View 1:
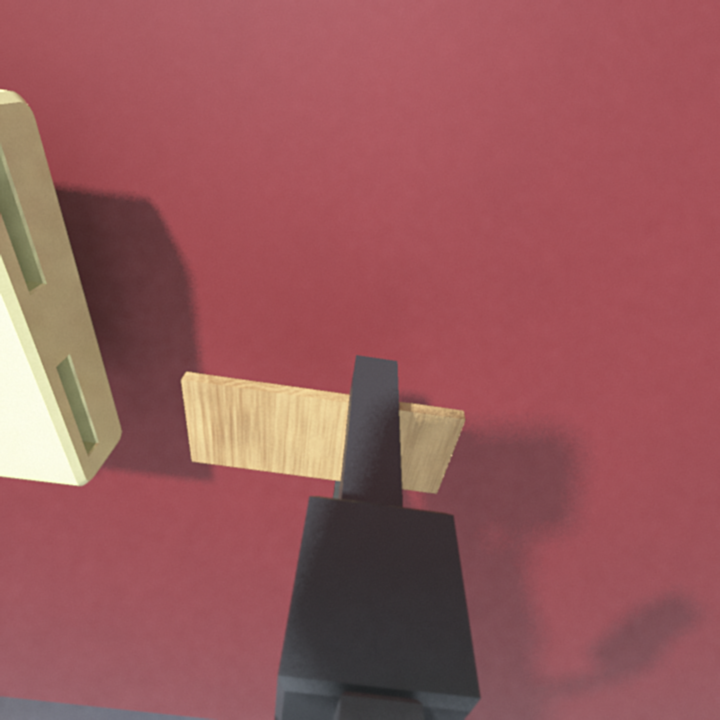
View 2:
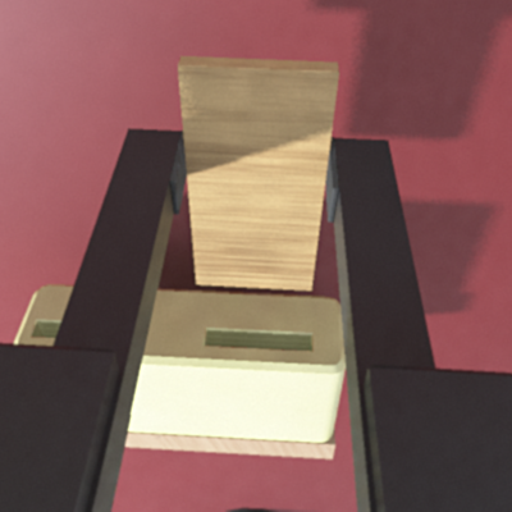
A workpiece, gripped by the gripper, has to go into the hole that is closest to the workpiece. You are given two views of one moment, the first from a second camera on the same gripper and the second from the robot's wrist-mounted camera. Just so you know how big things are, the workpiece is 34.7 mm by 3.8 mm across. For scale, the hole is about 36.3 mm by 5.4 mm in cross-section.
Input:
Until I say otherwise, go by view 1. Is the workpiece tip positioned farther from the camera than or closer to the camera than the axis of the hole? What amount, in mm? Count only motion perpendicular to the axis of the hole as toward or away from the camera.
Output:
1.0 mm closer
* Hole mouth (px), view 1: [79, 408]
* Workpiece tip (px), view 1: [189, 419]
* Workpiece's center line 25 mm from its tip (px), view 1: [269, 430]
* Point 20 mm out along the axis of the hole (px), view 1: [144, 417]
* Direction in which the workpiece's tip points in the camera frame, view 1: [-0.99, -0.14, -0.04]
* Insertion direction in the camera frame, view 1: [-0.99, -0.13, -0.03]
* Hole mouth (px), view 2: [258, 339]
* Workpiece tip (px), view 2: [254, 282]
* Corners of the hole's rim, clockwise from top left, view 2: [206, 329], [311, 334], [312, 350], [204, 344]
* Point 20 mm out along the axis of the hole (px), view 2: [258, 307]
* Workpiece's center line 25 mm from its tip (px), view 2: [255, 230]
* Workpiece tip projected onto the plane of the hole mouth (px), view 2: [254, 339]
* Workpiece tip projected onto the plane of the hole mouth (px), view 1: [78, 405]

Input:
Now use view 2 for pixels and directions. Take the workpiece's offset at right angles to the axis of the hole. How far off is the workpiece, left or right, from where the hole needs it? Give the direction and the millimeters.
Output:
1.4 mm left

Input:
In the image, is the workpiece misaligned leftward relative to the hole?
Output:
Yes
